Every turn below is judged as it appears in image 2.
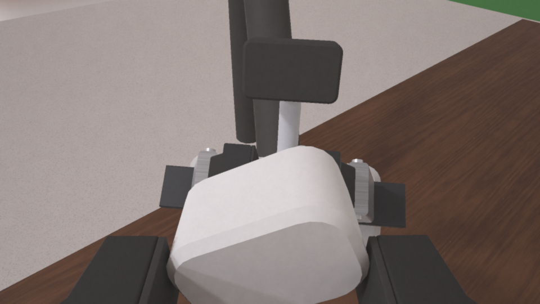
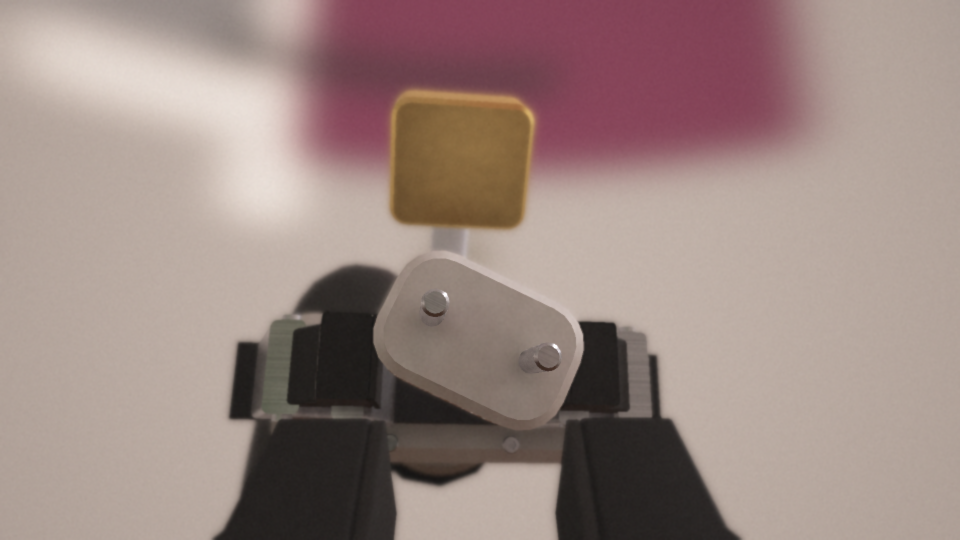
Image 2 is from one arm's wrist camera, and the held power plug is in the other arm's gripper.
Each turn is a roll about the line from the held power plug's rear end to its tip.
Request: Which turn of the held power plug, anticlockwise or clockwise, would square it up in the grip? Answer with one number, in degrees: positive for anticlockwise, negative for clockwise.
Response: 24

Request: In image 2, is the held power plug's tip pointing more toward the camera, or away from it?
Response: Toward
